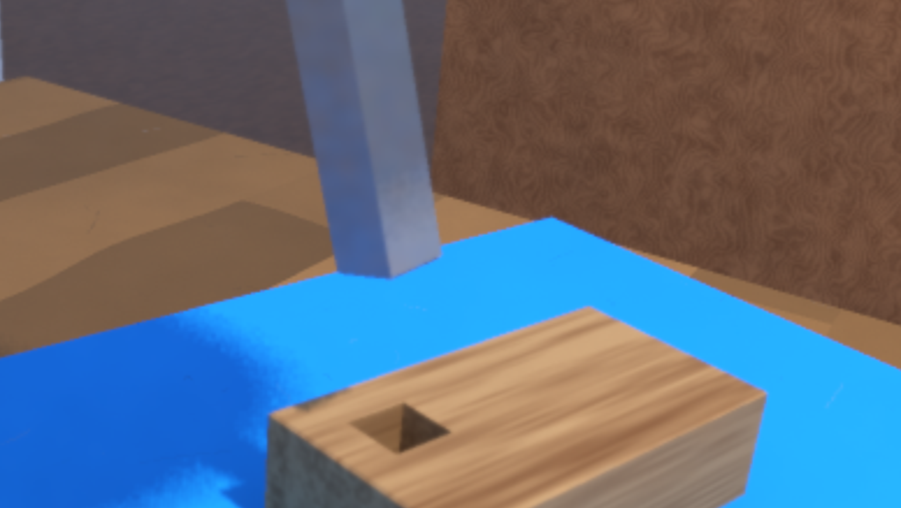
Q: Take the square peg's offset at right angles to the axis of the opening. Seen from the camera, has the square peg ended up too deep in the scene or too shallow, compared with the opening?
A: Too shallow

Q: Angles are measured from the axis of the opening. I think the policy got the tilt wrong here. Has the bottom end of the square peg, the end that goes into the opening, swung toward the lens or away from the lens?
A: toward

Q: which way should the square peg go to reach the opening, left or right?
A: right

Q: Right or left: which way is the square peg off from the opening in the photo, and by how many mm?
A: Left, 2.6 mm

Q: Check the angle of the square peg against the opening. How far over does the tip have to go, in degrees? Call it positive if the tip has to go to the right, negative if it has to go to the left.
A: -14°

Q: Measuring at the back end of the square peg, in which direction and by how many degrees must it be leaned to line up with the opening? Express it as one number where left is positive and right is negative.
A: -14°
